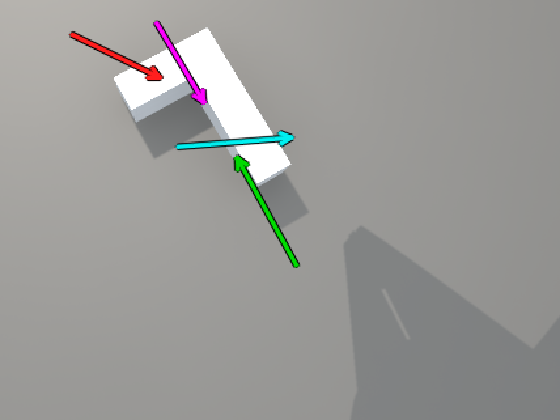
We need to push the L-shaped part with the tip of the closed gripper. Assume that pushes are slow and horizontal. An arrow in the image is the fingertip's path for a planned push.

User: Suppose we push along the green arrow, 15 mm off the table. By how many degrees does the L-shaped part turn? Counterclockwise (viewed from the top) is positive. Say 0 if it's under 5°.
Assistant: 0
